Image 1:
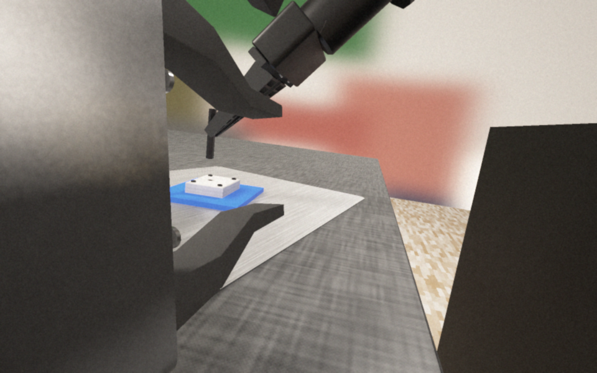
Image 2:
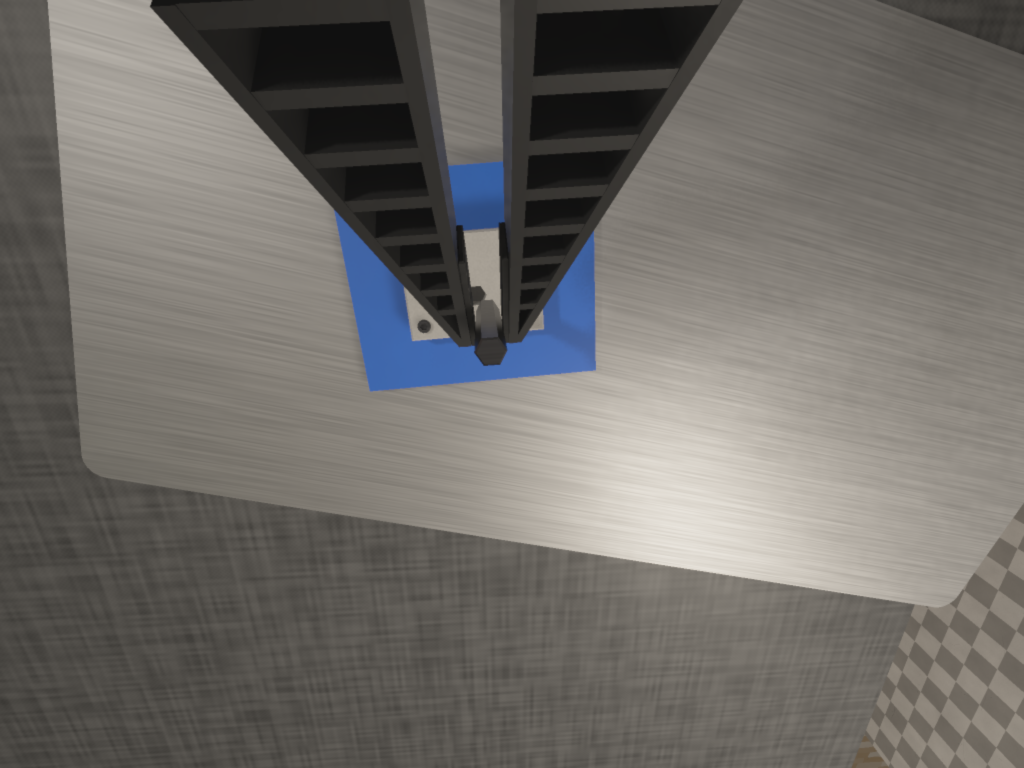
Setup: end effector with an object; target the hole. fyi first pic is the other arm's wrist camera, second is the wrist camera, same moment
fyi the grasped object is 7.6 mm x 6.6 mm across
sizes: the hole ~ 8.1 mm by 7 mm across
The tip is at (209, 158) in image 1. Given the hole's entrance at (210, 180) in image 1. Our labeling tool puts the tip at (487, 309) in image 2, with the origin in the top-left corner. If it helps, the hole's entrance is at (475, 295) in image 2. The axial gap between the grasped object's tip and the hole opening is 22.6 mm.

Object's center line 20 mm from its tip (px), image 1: (211, 138)
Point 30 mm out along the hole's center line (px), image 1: (212, 151)
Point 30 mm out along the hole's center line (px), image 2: (475, 311)
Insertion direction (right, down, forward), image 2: [-0.06, -0.34, 0.94]
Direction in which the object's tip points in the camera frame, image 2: [-0.06, -0.34, 0.94]
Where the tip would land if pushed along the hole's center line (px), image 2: (486, 298)
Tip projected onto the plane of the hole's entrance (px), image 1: (208, 180)

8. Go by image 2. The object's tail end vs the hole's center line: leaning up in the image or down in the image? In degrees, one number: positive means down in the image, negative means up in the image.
0

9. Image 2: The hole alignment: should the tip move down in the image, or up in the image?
Up
